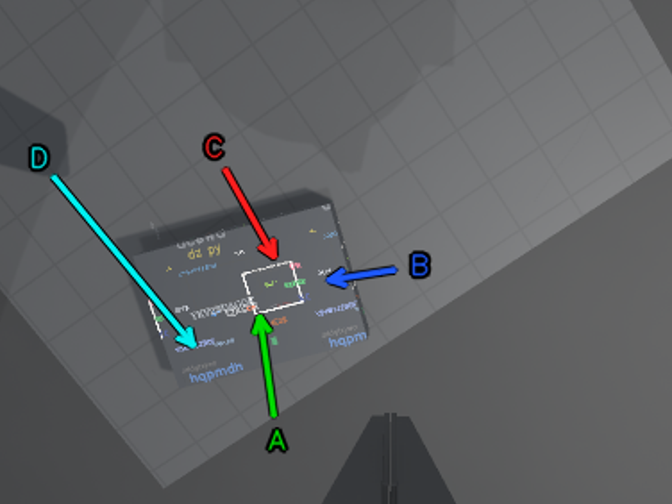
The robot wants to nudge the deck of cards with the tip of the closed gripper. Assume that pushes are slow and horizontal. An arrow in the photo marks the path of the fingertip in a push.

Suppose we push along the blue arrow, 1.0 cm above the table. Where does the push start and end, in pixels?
From (394, 269) to (329, 279)

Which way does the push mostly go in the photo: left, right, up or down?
left

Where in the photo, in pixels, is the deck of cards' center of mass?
(255, 294)

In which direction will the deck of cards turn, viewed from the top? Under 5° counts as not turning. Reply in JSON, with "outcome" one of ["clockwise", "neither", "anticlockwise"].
{"outcome": "neither"}
